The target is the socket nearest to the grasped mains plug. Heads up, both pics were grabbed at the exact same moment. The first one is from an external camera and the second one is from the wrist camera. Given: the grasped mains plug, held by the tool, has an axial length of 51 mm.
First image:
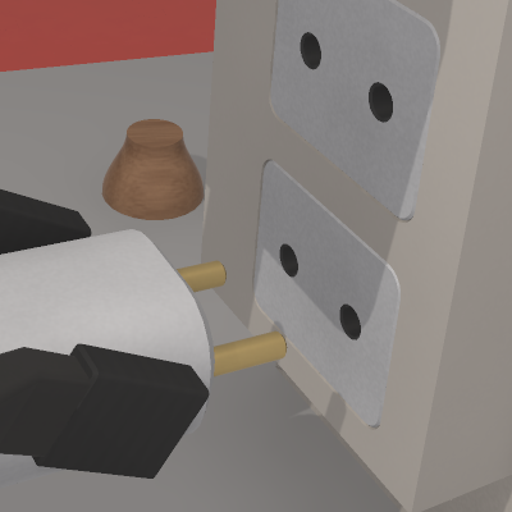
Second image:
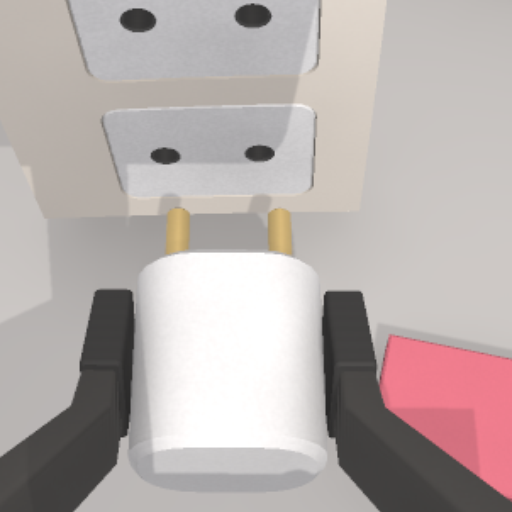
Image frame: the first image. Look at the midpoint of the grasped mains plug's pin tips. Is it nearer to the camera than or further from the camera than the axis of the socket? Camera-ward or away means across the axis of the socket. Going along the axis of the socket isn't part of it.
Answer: Nearer
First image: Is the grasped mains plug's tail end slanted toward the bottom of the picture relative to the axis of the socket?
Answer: No
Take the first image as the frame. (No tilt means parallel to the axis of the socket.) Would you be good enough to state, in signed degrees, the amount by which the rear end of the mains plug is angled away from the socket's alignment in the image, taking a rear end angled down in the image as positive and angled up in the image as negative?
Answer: -3°
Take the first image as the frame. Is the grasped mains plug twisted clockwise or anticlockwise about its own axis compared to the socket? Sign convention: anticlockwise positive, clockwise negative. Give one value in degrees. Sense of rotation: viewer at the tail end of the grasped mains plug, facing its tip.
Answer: -3
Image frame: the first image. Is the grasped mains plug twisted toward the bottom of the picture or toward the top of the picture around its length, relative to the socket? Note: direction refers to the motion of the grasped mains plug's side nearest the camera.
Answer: Down
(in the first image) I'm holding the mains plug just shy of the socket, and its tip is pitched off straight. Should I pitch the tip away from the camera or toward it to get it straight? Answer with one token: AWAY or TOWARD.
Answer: TOWARD
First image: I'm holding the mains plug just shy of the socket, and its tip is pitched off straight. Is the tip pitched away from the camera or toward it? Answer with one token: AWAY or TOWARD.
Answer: AWAY
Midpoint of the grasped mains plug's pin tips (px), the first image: [250, 307]
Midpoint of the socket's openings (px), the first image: [318, 290]
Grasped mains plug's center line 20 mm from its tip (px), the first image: [140, 333]
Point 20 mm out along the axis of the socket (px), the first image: [216, 320]
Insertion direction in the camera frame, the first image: [0.89, -0.20, 0.41]
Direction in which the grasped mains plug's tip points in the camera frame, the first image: [0.88, -0.14, 0.45]
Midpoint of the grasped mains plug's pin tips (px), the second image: [228, 212]
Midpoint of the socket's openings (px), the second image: [212, 154]
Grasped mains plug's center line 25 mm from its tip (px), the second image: [228, 330]
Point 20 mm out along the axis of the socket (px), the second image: [210, 241]
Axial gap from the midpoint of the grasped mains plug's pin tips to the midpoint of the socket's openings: 16.0 mm
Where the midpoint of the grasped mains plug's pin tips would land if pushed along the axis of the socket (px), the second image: [229, 142]
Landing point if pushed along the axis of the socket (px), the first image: [332, 282]
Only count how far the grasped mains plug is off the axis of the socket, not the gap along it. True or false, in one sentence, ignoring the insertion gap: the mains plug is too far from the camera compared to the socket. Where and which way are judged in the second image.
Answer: False, it is not too far from the camera.
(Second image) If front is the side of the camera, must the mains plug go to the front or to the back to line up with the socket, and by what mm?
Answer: To the back, 4.4 mm.
